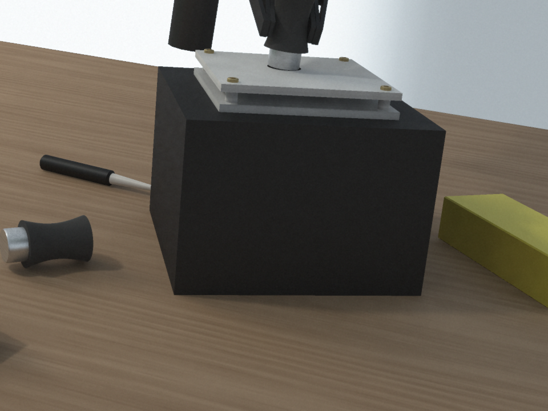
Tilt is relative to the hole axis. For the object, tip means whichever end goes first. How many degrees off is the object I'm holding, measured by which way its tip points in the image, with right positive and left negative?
-4°
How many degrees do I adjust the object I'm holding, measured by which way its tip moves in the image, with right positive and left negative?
4°
